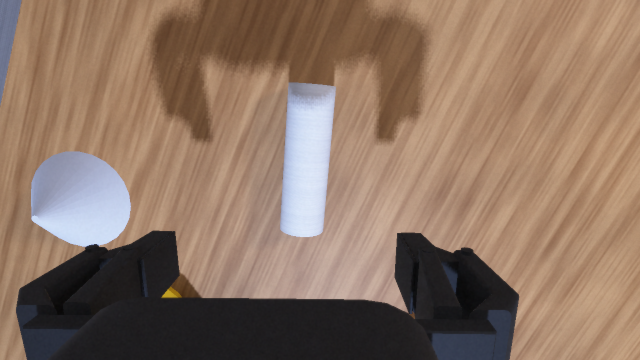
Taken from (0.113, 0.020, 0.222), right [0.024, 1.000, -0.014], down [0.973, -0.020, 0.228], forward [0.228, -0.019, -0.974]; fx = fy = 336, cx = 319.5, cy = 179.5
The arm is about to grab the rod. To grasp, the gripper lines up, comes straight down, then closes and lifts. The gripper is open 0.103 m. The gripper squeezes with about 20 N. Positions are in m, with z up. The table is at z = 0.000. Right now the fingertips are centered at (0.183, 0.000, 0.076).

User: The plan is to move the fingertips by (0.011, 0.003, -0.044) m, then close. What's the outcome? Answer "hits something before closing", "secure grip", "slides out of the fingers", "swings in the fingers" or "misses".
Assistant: misses

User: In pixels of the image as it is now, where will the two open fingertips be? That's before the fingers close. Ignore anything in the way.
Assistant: (215, 238) and (384, 240)

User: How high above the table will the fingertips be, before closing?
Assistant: 0.032 m

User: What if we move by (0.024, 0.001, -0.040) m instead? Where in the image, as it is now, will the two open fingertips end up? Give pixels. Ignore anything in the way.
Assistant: (212, 261) and (382, 262)

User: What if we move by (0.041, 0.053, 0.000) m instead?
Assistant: (292, 327) and (500, 329)

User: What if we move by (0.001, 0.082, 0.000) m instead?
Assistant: (350, 253) and (571, 255)

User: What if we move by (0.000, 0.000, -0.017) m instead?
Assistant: (191, 239) and (388, 241)

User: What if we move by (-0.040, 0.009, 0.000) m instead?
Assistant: (186, 169) and (418, 170)

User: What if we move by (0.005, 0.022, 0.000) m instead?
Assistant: (225, 262) and (443, 264)

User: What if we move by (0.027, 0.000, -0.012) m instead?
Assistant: (194, 291) and (390, 293)

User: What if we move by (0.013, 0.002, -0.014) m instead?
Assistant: (196, 264) and (393, 266)
